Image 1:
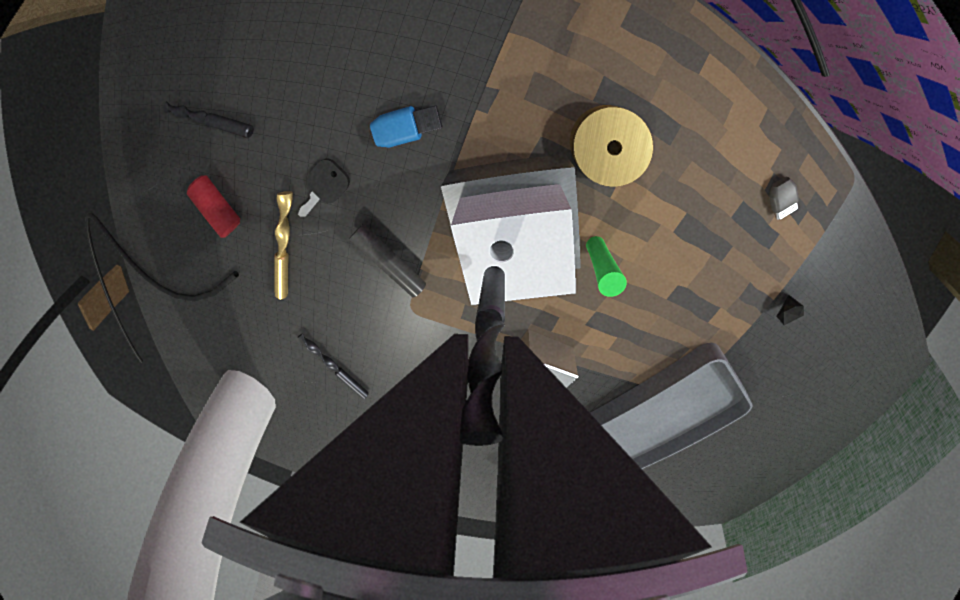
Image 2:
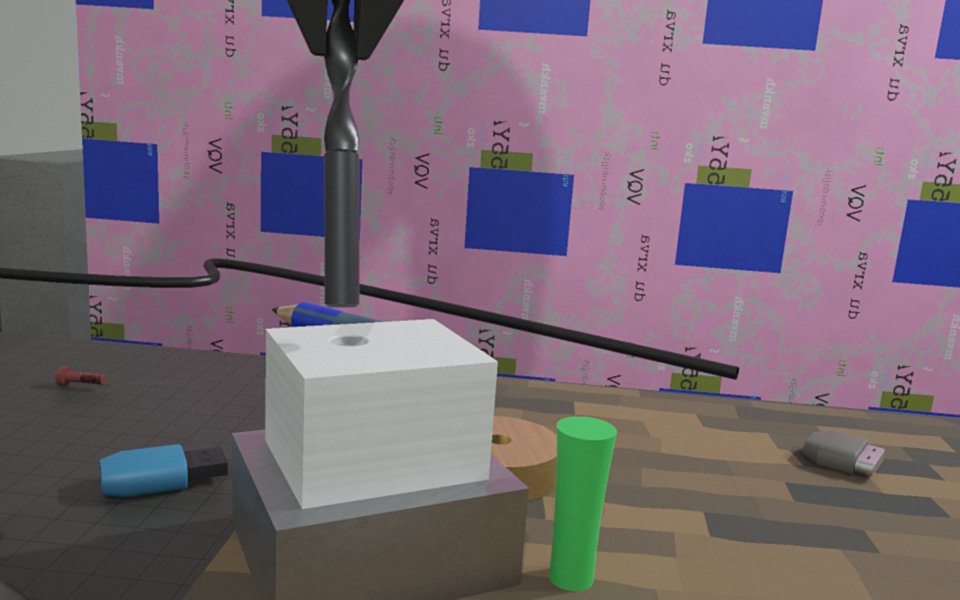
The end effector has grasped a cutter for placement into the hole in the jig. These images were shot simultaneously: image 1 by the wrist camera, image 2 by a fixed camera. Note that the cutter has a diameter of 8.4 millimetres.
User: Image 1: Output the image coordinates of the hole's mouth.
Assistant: (501, 251)

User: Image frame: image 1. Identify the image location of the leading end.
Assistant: (494, 275)

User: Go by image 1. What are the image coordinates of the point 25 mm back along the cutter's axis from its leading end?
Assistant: (491, 301)

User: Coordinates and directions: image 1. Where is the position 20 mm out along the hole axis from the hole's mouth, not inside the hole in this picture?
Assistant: (500, 279)

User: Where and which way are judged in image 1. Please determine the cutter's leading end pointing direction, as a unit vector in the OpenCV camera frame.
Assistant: [0.07, -0.44, 0.89]

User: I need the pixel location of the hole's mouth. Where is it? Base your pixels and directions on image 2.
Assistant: (348, 340)

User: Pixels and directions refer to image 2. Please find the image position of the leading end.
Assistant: (342, 307)

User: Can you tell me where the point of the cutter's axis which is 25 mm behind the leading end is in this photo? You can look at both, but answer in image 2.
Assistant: (341, 204)

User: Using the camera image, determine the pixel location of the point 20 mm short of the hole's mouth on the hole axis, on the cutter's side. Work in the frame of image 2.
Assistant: (351, 262)

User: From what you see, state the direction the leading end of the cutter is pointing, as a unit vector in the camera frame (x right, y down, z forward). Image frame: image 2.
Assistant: [0.00, 1.00, 0.00]

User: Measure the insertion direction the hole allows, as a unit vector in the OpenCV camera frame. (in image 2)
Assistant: [-0.07, 0.97, 0.23]

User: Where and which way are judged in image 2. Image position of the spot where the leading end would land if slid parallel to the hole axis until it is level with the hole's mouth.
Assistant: (341, 346)

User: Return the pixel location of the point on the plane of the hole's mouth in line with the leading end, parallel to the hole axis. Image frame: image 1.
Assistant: (495, 262)

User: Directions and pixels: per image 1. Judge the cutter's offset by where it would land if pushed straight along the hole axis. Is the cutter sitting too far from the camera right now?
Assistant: Yes

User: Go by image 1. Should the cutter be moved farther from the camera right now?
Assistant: No

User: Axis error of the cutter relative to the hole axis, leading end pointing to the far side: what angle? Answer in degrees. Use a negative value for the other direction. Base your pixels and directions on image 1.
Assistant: 13.8
